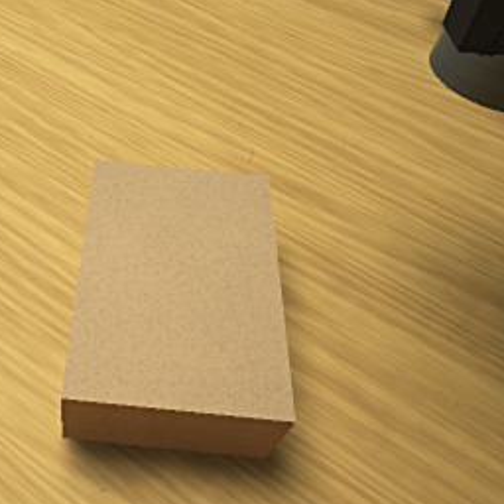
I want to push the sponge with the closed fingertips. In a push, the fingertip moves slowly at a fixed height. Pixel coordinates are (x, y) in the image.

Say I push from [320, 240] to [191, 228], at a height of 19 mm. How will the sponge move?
It slides, and turns counterclockwise by about 25° (seen from above).

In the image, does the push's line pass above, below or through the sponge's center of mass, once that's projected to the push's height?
Above it

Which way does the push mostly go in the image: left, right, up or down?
left
